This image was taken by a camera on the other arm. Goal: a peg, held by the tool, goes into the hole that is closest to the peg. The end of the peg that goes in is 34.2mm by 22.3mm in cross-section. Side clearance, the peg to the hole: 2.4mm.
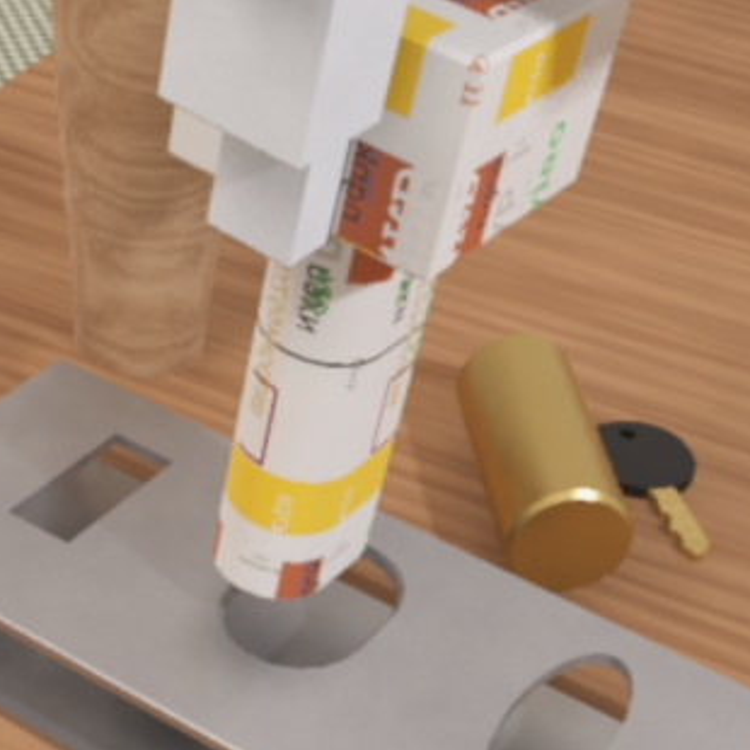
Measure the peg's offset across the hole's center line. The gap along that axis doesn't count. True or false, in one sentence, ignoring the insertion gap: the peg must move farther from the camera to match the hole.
False, it must not move farther from the camera.
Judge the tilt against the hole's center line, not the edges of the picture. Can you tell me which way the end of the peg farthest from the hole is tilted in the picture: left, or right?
Right
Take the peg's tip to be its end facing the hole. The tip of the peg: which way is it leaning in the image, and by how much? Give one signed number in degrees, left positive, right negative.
5°
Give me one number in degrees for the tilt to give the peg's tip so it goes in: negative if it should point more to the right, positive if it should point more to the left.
-5°
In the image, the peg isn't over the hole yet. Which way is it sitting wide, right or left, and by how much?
Left, 5 mm
